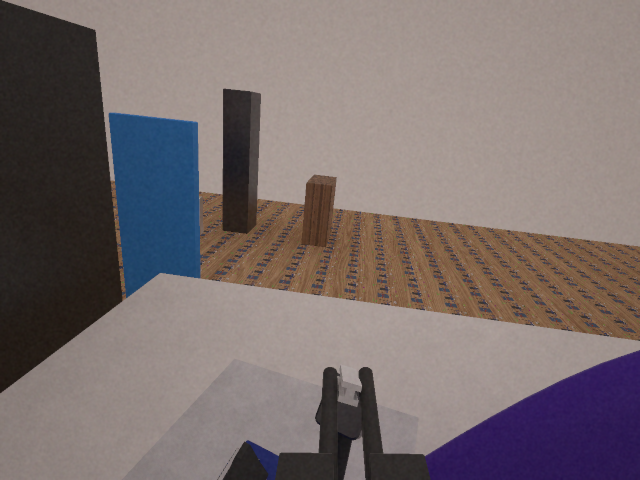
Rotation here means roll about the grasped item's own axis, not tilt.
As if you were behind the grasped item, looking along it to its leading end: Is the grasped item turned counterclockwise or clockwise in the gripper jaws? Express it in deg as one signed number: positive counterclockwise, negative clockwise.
-16
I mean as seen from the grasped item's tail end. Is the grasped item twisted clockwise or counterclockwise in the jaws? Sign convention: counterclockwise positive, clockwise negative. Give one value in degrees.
-16
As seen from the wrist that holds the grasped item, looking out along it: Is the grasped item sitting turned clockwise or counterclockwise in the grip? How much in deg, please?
clockwise, 16°
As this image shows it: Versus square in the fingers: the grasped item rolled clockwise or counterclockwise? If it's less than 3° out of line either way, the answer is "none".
clockwise
